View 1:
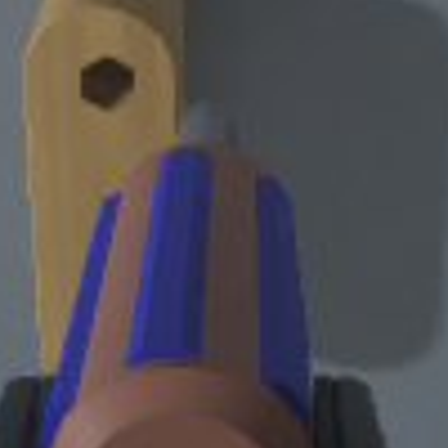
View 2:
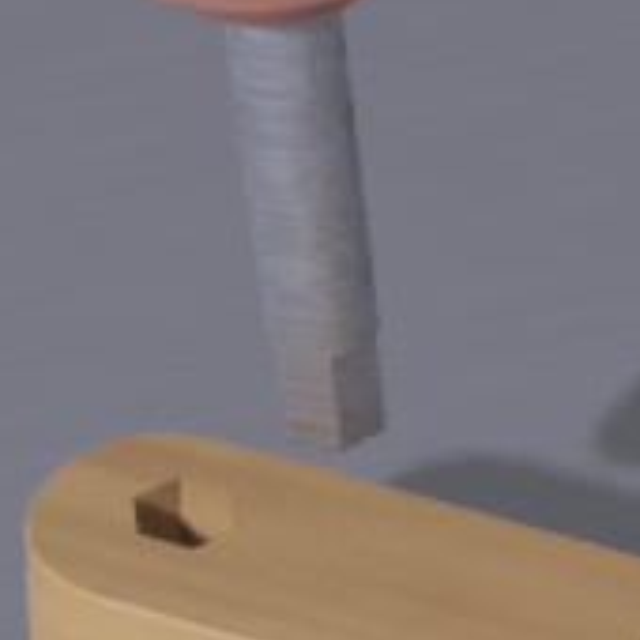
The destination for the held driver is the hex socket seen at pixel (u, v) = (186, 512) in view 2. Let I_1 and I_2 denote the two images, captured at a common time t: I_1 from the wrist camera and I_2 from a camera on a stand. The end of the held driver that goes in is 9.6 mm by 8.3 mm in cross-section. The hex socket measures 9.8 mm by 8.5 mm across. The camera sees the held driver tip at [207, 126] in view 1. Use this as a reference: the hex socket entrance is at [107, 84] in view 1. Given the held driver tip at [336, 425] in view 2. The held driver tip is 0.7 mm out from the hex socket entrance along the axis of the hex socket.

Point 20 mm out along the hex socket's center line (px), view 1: [97, 136]
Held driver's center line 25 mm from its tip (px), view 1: [204, 176]
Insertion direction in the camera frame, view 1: [0.00, -0.39, 0.92]
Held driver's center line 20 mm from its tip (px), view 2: [309, 225]
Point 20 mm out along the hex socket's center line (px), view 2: [183, 317]
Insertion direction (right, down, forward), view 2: [-0.08, 0.71, 0.70]
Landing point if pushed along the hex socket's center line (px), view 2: [335, 431]
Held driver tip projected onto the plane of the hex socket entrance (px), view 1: [207, 125]
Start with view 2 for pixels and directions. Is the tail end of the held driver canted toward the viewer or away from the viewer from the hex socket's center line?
Away
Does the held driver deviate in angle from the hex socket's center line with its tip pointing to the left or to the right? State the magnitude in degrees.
7° right
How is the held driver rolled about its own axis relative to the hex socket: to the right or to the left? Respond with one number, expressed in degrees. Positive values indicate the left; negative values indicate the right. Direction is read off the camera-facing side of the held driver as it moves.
0
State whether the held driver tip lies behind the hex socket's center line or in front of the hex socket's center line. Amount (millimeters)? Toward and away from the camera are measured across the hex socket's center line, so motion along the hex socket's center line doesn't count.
11.5 mm behind
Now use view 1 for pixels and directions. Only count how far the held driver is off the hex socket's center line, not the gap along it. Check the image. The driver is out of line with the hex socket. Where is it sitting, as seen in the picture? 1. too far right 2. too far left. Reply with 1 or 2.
1
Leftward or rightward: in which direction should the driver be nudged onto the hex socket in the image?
Leftward
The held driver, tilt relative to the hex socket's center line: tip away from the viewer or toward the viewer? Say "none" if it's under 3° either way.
Away
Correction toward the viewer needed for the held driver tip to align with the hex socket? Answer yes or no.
Yes
